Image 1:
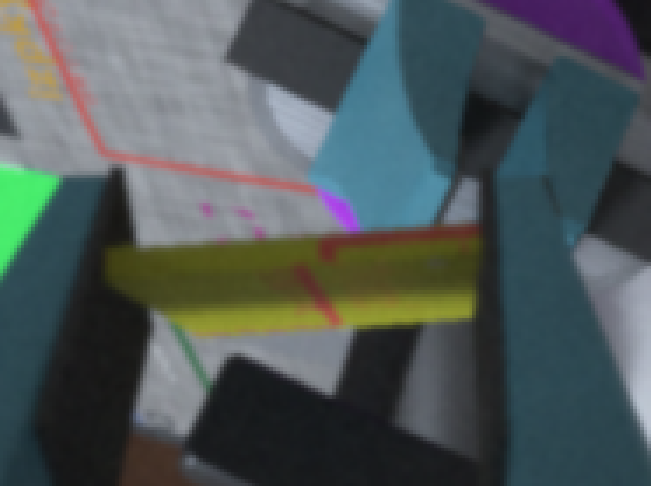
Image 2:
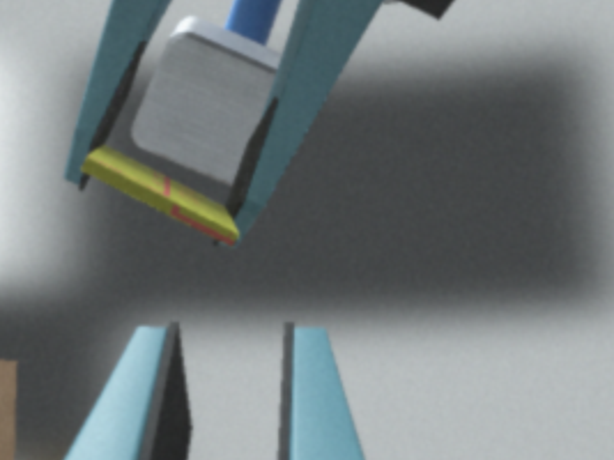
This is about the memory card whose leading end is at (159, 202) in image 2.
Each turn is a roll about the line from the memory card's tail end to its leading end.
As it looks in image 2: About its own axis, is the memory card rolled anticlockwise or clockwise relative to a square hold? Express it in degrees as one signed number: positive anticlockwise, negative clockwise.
-4.6
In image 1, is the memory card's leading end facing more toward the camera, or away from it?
away
